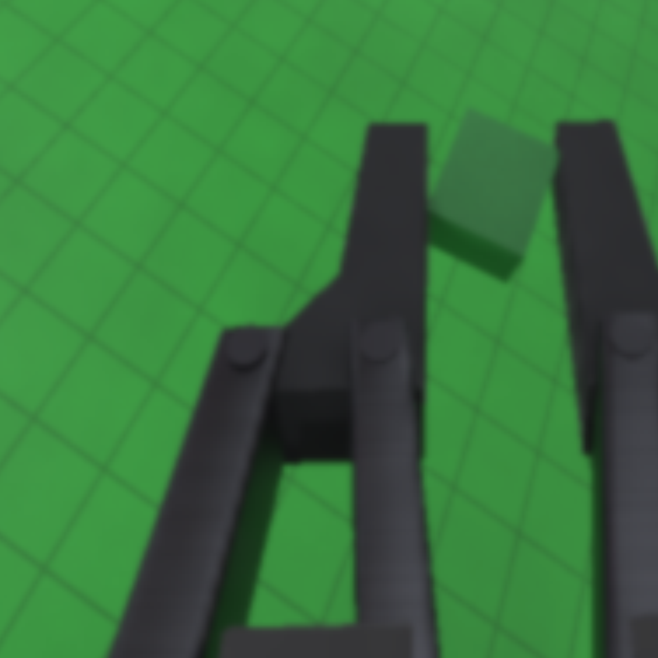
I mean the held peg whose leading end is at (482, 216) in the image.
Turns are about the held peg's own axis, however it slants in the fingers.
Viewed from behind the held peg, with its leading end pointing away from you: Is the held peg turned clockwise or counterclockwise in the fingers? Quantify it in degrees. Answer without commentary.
clockwise, 24°

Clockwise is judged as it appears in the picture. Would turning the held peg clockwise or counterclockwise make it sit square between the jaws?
counterclockwise

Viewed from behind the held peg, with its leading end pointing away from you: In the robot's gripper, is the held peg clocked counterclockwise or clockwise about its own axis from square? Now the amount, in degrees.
clockwise, 24°
